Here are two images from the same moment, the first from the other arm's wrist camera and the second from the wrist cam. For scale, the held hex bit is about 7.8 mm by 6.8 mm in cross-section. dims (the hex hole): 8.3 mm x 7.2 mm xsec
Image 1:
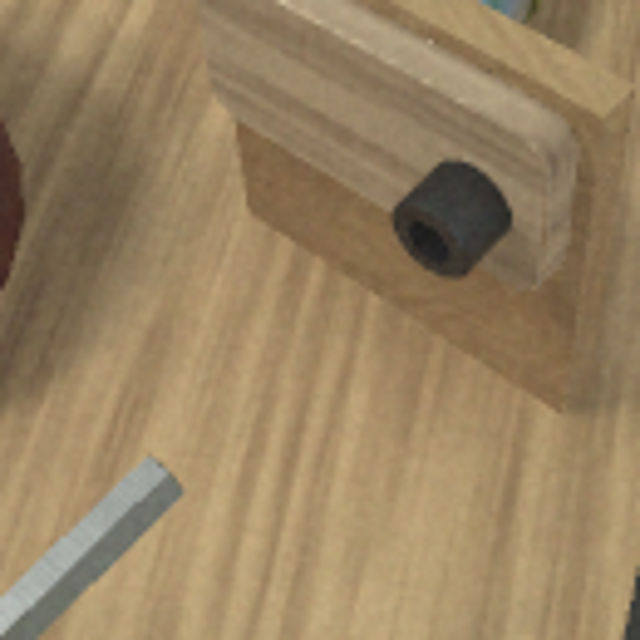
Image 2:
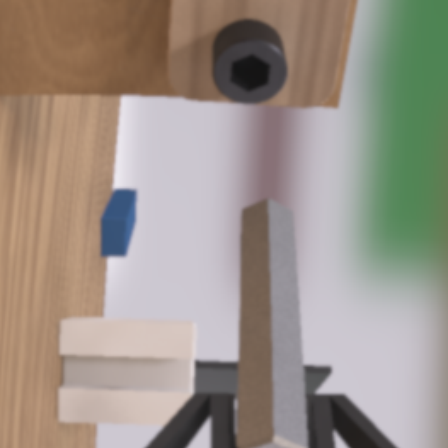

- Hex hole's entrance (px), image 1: [428, 242]
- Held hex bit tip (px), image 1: [166, 475]
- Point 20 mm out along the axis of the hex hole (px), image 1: [336, 332]
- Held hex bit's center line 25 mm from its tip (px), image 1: [28, 609]
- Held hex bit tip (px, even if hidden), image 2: [266, 220]
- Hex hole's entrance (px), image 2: [250, 73]
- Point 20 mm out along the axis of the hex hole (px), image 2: [255, 125]
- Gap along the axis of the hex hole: 50.6 mm
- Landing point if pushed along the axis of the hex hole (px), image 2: [250, 59]
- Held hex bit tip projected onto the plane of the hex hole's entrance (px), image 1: [412, 232]

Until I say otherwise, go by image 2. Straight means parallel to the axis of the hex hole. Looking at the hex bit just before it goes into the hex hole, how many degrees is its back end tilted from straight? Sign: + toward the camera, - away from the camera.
+2.8°

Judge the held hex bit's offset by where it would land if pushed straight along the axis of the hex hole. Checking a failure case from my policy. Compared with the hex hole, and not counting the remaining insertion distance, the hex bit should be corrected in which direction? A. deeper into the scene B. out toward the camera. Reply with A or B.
A

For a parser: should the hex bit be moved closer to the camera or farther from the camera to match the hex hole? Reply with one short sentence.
It should be moved farther from the camera.

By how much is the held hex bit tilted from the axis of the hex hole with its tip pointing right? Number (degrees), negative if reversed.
2.1

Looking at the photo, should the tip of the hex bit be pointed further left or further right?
It should be pointed further left.

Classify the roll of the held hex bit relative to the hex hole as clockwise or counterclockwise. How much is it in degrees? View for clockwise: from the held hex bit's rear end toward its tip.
Counterclockwise, 3.2°
